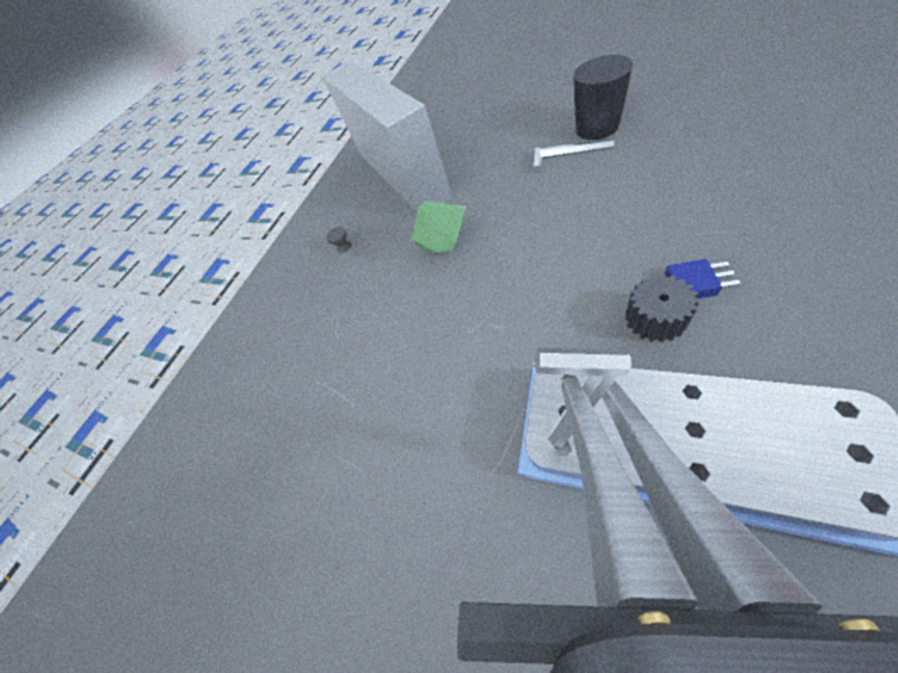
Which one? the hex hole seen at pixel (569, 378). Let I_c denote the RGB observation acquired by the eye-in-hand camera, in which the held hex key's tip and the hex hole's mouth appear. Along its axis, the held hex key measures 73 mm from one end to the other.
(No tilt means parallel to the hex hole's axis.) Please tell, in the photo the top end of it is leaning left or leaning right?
right
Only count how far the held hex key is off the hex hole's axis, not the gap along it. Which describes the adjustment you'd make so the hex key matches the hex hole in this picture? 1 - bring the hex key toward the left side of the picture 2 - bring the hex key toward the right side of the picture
2
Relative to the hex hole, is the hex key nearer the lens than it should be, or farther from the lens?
Nearer
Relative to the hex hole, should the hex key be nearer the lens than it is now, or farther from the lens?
Farther
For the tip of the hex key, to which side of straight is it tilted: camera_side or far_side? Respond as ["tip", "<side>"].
["tip", "camera_side"]
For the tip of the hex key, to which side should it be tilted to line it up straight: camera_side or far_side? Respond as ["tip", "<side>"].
["tip", "far_side"]
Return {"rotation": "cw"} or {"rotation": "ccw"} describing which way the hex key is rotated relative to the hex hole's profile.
{"rotation": "ccw"}
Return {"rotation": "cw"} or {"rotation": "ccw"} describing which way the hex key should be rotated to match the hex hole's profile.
{"rotation": "cw"}
